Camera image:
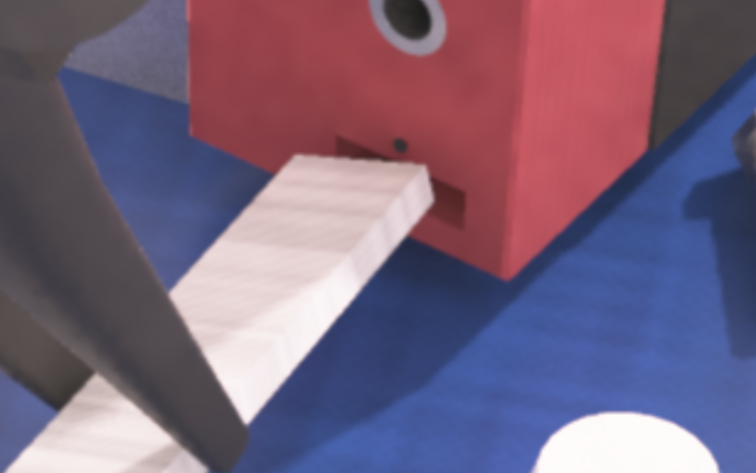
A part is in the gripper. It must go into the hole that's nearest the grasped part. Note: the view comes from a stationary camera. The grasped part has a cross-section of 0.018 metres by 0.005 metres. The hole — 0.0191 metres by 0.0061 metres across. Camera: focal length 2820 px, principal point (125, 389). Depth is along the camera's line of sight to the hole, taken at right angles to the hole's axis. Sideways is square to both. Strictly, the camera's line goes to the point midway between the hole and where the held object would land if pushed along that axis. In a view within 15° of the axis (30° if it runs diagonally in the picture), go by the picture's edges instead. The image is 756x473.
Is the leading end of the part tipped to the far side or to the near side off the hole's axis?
Far side
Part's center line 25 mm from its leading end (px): (263, 292)
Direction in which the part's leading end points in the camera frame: [0.52, -0.58, 0.63]
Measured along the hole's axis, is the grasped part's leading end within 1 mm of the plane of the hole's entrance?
No
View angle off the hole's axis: 49°
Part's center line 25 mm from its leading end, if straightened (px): (239, 284)
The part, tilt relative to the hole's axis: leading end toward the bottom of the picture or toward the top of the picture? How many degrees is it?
6° up
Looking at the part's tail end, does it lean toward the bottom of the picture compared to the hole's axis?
Yes
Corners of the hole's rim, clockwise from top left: (336, 134), (466, 192), (463, 231), (335, 173)
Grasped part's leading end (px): (364, 177)
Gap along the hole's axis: 5.3 mm
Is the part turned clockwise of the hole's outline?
No.
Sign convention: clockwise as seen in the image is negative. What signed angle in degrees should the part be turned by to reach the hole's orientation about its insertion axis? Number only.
-16
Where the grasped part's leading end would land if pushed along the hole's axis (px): (389, 155)
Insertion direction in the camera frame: [0.62, -0.54, 0.56]
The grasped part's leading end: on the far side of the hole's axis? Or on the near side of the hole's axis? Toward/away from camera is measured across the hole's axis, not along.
Near side
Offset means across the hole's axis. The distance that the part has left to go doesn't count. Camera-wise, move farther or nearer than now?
Farther
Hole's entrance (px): (399, 182)
